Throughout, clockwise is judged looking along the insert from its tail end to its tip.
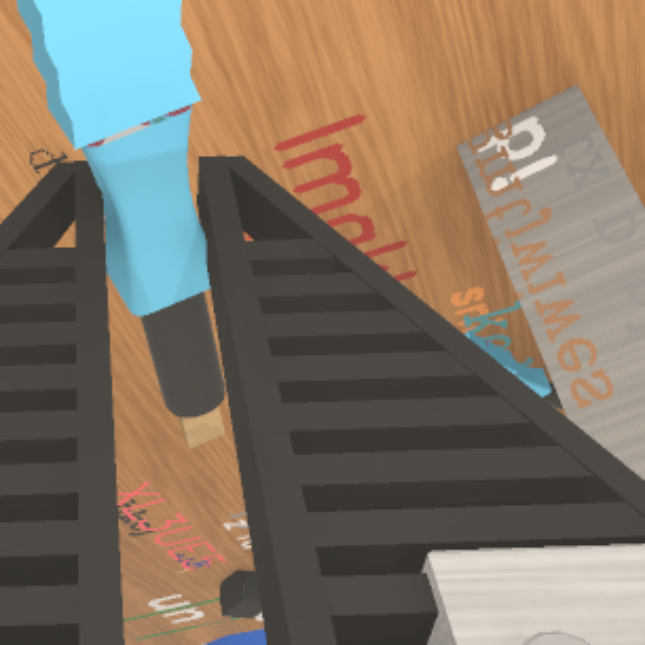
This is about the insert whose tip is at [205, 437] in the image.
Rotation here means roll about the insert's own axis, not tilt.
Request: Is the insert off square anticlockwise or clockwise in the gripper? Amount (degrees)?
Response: anticlockwise, 17.9°
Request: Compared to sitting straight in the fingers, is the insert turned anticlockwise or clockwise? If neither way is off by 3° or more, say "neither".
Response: anticlockwise
